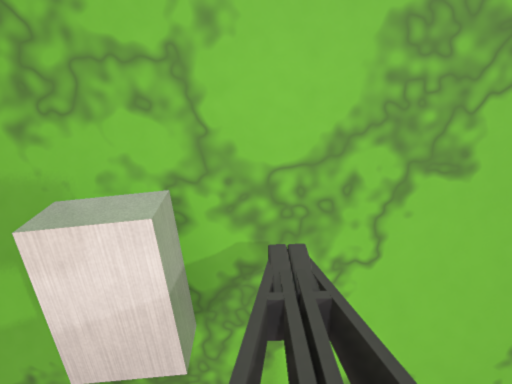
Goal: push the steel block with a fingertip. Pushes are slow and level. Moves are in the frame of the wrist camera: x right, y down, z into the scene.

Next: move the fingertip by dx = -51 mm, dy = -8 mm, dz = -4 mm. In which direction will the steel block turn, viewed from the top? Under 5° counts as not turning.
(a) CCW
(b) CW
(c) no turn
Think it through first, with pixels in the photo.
The push goes from [286, 256] to [110, 231].
In the photo, it goes mostly left.
The center of mass is at [120, 287].
The push's line passes above the center of mass.
Pushing left, above the center of mass, turns it counterclockwise.
Answer: a

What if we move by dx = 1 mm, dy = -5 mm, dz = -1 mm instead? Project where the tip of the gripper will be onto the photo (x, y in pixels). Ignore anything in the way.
[291, 240]

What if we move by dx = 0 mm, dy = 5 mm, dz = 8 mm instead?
[284, 267]

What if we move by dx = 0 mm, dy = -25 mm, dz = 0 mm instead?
[286, 172]

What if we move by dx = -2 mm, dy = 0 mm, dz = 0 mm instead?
[279, 257]
